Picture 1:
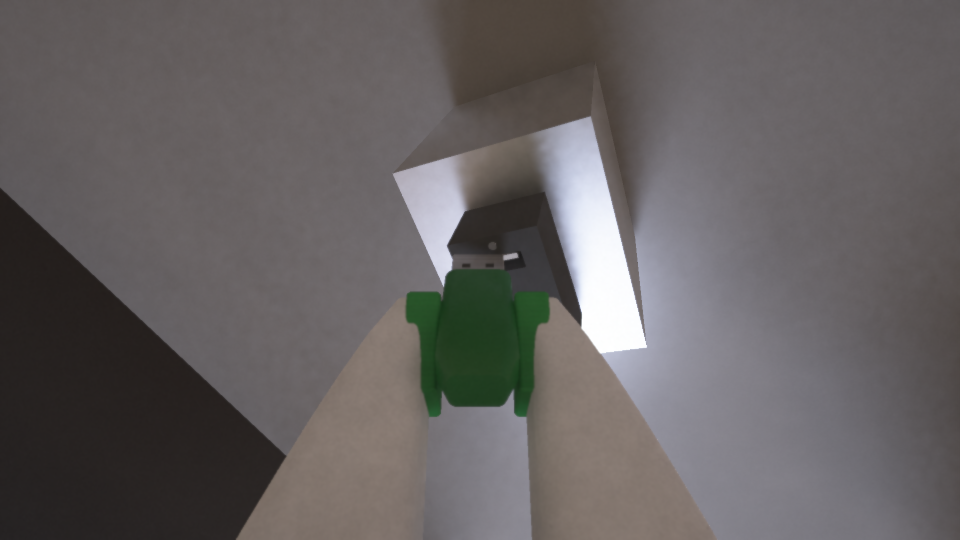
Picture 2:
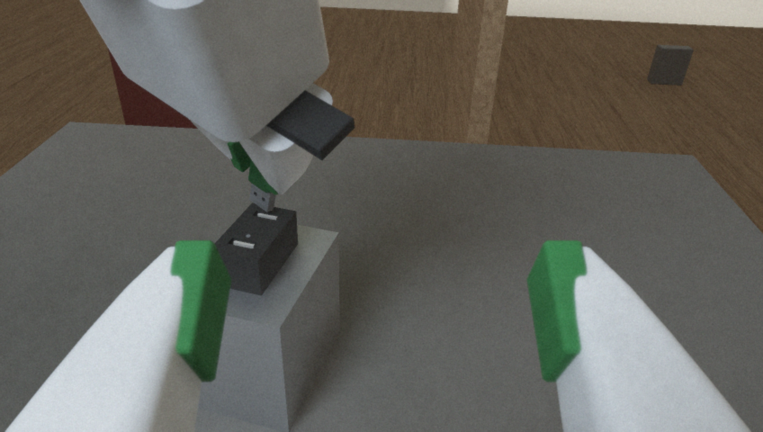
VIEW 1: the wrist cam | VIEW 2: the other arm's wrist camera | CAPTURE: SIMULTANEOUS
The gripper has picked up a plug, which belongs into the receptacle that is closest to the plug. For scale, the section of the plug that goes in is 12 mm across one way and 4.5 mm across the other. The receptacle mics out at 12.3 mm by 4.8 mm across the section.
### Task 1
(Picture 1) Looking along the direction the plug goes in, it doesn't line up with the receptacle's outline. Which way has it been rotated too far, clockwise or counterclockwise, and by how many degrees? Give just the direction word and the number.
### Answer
clockwise 19
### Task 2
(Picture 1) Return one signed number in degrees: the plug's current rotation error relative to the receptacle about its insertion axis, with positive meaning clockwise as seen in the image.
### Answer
19
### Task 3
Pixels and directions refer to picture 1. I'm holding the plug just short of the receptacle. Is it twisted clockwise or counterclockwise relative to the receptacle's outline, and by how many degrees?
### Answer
Clockwise, 19 degrees.
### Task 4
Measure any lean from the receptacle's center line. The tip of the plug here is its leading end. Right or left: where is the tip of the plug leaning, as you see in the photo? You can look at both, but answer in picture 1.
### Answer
left
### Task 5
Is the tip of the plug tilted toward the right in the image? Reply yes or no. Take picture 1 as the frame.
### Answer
no
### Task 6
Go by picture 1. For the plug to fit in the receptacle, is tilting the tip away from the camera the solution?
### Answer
No
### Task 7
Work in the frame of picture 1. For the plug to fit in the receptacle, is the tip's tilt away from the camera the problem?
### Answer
Yes
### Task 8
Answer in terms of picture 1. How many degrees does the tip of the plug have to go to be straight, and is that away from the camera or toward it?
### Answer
8°, toward the camera
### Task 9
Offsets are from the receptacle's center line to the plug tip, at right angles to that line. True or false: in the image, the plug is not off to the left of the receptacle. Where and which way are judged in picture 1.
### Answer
False
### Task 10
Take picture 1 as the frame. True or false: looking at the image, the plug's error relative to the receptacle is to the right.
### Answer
False
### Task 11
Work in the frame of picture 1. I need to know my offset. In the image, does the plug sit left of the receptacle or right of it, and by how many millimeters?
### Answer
Left of it, 5 mm
